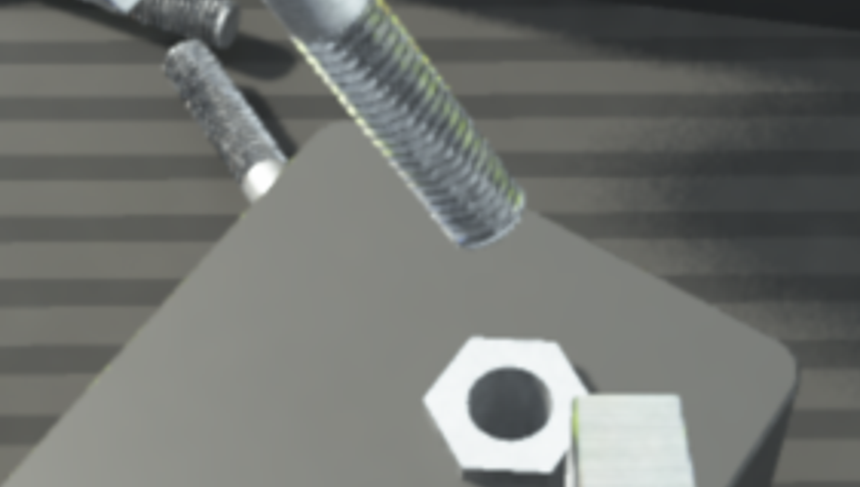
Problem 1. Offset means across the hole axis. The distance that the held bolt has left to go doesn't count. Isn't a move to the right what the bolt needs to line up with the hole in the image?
Yes
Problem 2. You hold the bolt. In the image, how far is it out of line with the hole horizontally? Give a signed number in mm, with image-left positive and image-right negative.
+2.6 mm
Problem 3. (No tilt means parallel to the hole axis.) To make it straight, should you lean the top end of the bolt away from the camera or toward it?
toward
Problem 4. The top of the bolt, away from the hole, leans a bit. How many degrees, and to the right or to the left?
30° to the left
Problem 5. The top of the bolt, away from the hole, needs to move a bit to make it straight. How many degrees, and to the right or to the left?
30° to the right
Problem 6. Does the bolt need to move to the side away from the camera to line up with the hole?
No
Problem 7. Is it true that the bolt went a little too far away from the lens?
Yes
